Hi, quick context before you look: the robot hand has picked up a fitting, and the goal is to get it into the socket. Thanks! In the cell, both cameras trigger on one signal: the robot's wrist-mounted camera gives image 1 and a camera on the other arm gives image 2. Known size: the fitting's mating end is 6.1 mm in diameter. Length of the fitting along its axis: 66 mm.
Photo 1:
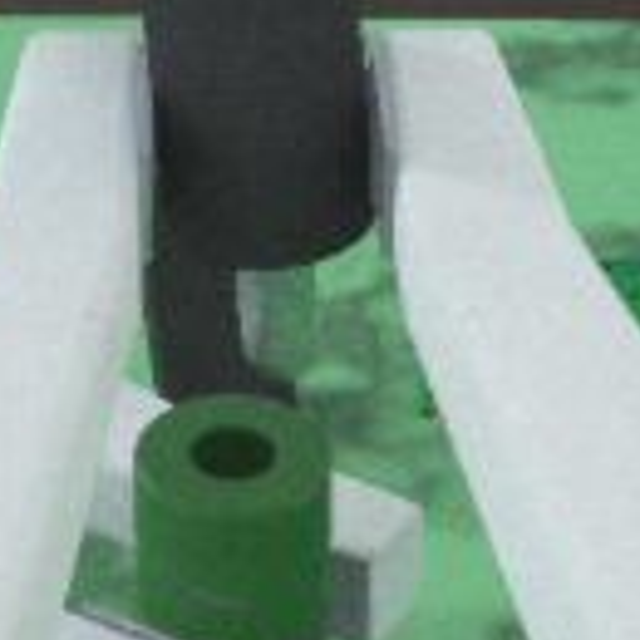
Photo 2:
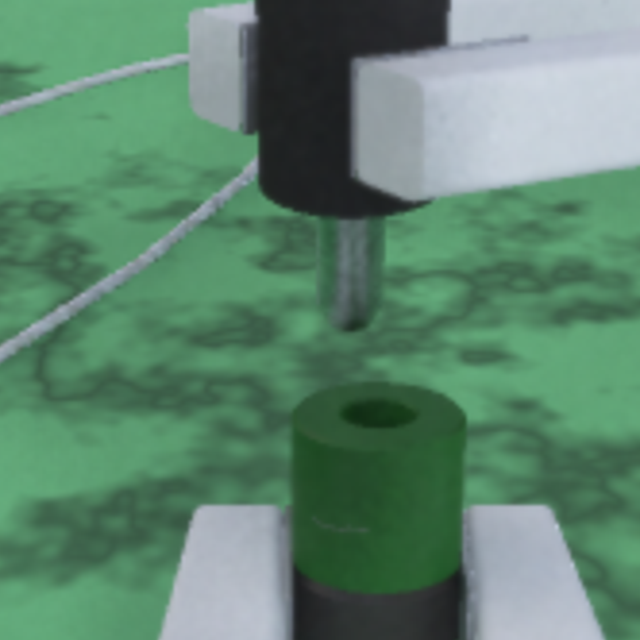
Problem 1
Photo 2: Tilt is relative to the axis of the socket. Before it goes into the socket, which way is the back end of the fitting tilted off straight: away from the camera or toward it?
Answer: The back end is tilted 6.5° toward the camera.
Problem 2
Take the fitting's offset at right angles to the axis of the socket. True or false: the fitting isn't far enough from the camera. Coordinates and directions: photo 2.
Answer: False
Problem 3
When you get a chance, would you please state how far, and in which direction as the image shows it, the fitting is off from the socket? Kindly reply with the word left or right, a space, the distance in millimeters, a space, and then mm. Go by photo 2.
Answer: left 2.7 mm
